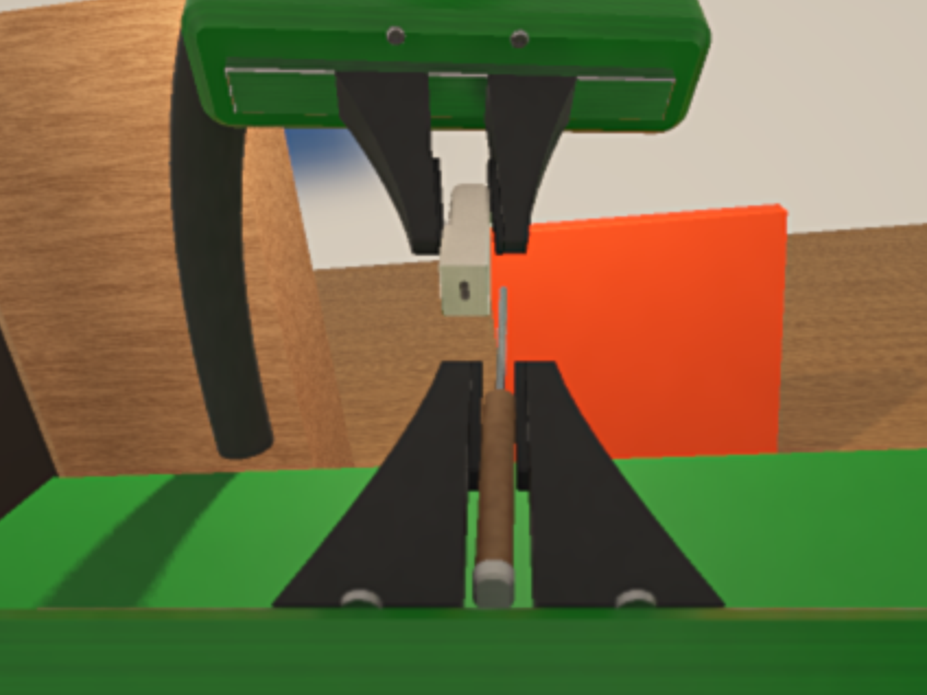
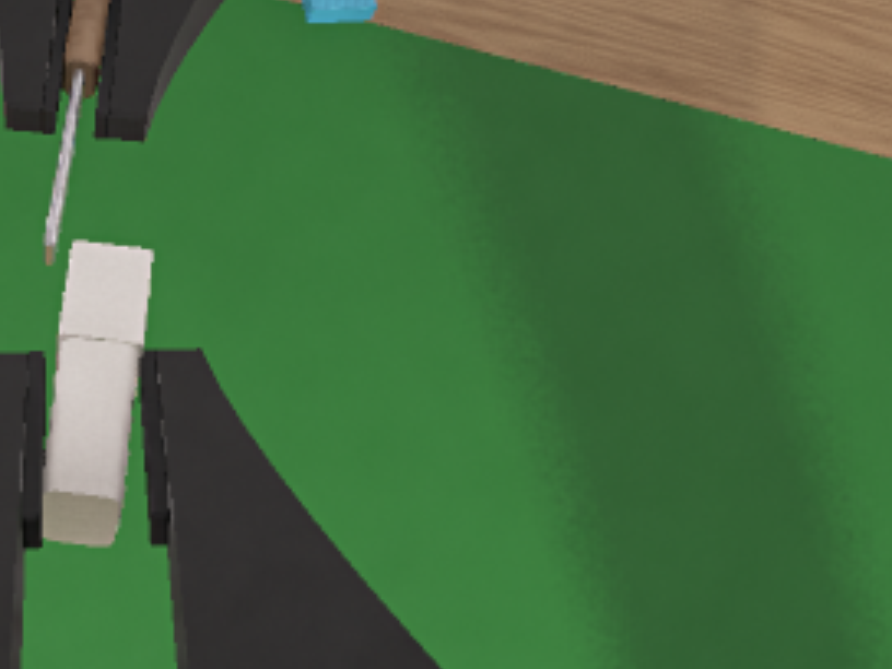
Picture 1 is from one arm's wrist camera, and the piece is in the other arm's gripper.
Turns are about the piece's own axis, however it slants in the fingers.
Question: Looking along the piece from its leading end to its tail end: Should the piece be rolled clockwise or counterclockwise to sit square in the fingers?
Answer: clockwise
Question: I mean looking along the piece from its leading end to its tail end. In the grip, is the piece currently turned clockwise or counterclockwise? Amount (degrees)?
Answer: 5° counterclockwise
